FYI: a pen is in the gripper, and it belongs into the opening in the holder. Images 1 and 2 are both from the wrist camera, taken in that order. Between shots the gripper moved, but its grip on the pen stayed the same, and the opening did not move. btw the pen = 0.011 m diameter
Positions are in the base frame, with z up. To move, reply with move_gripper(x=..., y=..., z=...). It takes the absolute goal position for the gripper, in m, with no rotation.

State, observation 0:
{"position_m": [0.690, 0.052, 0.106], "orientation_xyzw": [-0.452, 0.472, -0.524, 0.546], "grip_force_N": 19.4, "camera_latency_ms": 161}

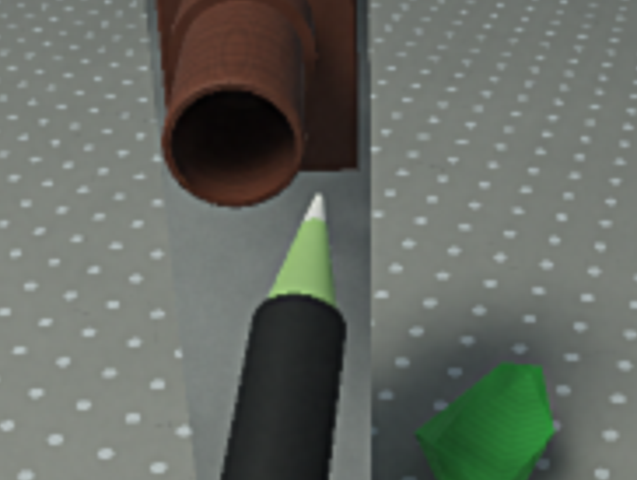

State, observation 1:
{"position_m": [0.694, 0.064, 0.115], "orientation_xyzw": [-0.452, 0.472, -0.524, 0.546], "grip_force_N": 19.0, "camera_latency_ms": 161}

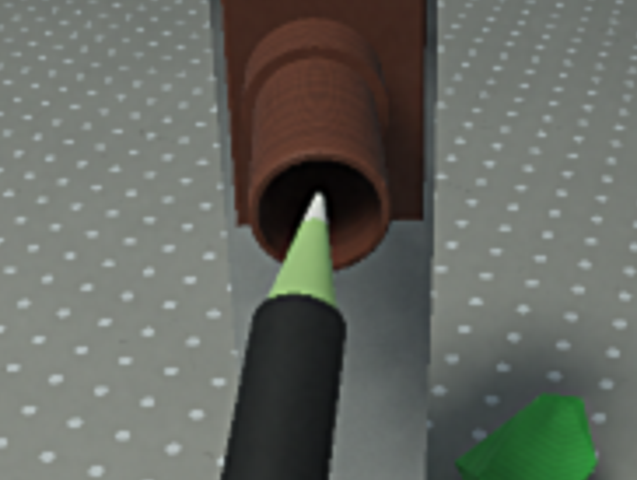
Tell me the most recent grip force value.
19.0 N
